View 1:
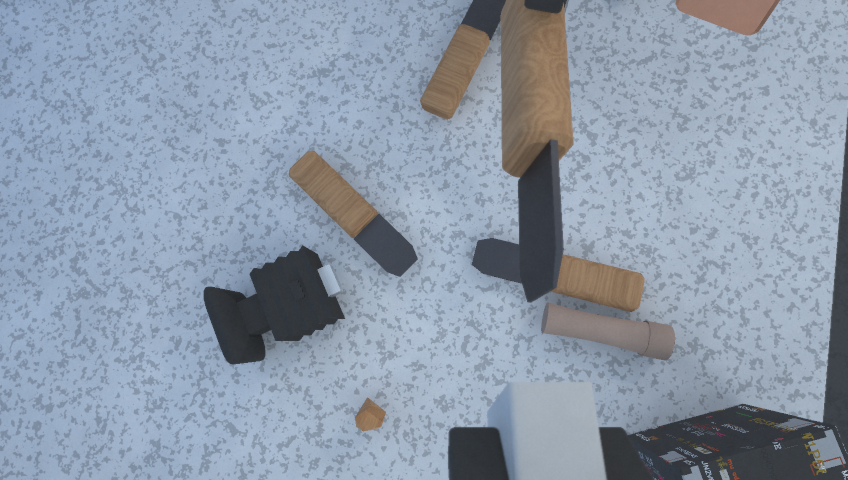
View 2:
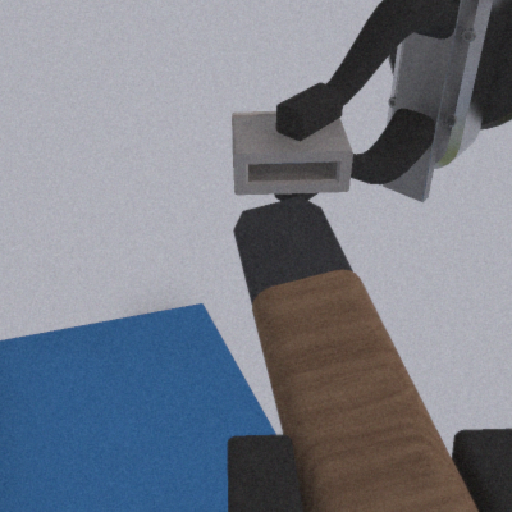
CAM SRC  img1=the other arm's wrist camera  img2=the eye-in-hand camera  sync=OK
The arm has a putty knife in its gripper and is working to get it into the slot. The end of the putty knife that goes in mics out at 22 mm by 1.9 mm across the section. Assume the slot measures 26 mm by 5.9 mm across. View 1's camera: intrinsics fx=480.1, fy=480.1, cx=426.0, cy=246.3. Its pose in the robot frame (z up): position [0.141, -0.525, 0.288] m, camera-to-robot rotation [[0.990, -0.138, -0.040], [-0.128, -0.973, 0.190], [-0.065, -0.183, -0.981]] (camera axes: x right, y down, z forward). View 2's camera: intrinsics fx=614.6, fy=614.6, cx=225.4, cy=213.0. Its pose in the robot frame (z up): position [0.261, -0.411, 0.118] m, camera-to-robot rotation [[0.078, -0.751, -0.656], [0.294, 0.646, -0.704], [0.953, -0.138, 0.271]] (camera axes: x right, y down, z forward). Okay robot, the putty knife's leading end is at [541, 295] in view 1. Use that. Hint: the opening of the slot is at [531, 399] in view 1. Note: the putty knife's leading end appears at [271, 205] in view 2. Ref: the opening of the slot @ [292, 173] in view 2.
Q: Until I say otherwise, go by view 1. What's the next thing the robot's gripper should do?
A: Swing the putty knife's tail end 4° left and 6° to the far side, pivoting on its tip. Turn it 11° clockwise, as seen from its tail end. Move the putty knife 4.5 mm left and 9.5 mm to the near side. Then push it straight in.

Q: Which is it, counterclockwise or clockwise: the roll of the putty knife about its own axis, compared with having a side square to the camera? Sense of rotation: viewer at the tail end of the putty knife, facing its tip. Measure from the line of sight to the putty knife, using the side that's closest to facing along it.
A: counterclockwise

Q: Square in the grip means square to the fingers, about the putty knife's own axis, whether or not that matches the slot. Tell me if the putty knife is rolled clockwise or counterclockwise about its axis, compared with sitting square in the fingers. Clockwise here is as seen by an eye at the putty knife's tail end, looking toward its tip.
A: counterclockwise

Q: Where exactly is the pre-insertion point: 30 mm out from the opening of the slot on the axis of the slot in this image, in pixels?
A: [518, 263]

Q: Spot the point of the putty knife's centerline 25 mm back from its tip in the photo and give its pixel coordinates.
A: [537, 201]

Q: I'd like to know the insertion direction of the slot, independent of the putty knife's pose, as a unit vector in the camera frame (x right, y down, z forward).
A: [0.00, 0.89, -0.46]

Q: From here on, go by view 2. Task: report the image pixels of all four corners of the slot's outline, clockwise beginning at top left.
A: [248, 165], [337, 163], [336, 180], [248, 183]

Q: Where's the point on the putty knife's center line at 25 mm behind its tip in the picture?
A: [293, 264]

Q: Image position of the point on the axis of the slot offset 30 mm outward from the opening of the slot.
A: [305, 235]

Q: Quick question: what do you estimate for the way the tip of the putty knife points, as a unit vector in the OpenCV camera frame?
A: [-0.13, -0.53, 0.84]

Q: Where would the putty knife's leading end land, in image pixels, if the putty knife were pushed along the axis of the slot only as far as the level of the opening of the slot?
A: [264, 154]

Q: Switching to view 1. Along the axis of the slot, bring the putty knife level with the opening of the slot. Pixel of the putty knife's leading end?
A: [554, 406]

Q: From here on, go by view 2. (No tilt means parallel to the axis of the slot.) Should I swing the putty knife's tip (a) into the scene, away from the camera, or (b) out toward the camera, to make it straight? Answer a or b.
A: b

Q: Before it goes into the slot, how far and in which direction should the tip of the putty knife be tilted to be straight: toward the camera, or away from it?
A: 2° toward the camera
